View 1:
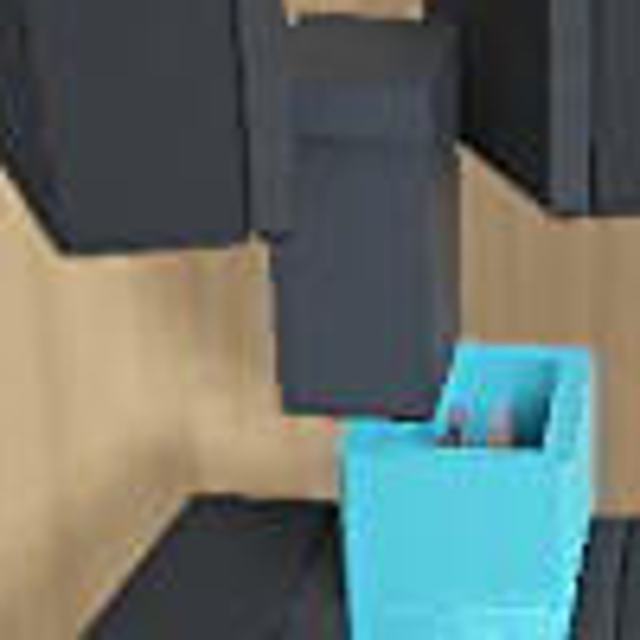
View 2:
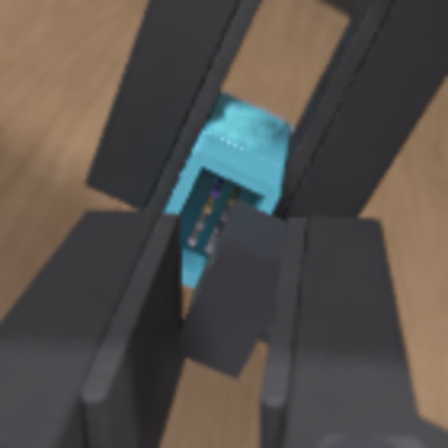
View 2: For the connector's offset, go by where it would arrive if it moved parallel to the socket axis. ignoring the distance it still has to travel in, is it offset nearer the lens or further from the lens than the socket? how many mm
further from the lens, 1.8 mm
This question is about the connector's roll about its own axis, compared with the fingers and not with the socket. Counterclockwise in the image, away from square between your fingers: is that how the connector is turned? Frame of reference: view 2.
No
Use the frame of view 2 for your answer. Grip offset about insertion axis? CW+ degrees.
+25.0°
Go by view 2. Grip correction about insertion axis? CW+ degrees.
-25.0°
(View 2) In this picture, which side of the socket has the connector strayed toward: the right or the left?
It has strayed toward the right.
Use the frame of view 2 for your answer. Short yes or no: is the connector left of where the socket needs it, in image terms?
No
